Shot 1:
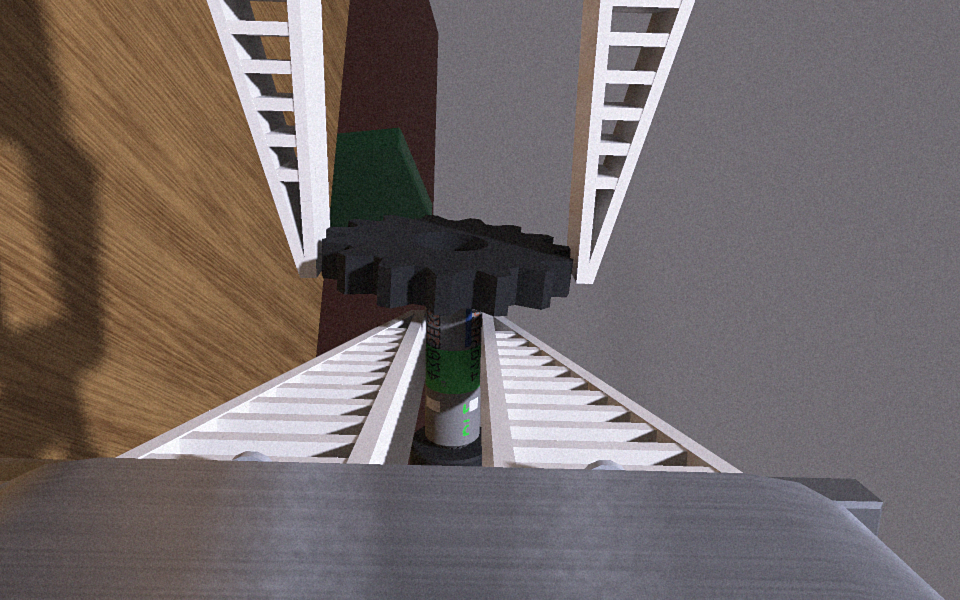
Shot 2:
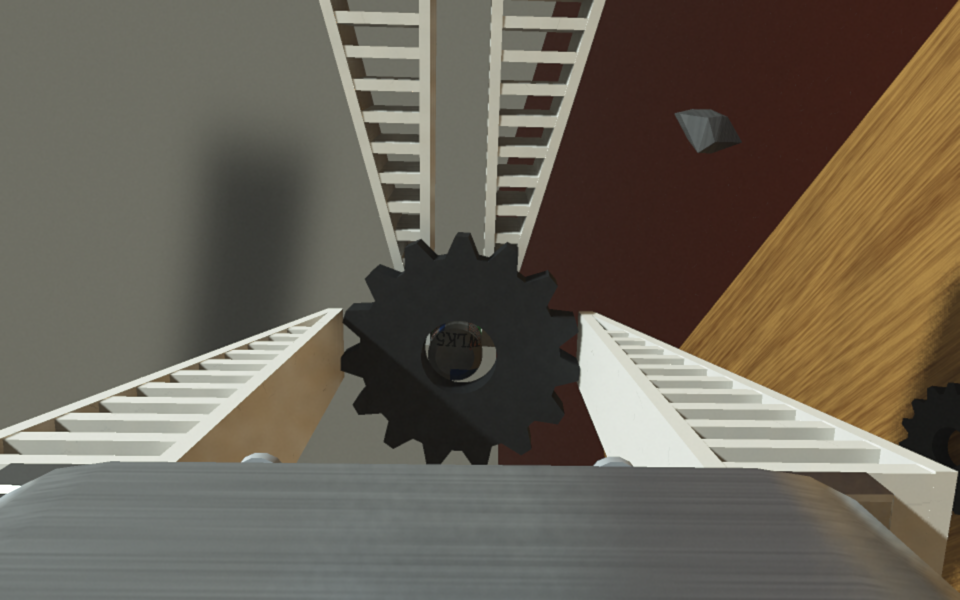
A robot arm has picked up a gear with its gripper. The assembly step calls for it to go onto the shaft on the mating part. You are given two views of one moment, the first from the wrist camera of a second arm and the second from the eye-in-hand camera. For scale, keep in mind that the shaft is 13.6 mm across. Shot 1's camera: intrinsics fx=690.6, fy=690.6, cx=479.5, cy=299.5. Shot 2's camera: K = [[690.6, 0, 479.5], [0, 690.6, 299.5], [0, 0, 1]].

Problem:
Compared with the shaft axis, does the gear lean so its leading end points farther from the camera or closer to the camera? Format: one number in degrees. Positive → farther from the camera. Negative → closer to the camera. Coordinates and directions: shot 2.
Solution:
0
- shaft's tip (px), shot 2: (454, 357)
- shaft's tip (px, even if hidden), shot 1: (454, 284)
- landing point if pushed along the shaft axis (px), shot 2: (461, 343)
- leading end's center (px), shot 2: (461, 347)
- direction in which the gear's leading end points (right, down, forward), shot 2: [0.05, -0.22, 0.97]
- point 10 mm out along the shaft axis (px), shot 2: (453, 370)
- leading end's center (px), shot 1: (447, 274)
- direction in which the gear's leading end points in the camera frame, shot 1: [-0.08, 0.95, 0.31]
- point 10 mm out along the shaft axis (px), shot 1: (455, 242)

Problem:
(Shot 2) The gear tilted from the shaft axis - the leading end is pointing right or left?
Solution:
right

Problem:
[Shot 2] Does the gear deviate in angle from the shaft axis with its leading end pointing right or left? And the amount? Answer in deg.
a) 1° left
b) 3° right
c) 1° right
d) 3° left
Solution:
b

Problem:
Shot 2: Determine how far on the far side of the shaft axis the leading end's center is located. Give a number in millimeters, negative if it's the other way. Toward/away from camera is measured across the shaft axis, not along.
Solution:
-3.6

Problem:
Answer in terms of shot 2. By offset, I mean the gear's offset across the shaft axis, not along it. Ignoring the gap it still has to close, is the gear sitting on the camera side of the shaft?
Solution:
Yes
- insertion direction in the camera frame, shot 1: [-0.03, 0.95, 0.31]
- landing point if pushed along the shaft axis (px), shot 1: (447, 288)
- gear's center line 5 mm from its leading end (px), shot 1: (448, 253)
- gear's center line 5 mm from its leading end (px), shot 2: (459, 353)

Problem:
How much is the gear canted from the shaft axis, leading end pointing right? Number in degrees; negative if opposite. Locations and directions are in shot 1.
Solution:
-3

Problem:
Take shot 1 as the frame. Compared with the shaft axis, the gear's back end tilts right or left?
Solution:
right
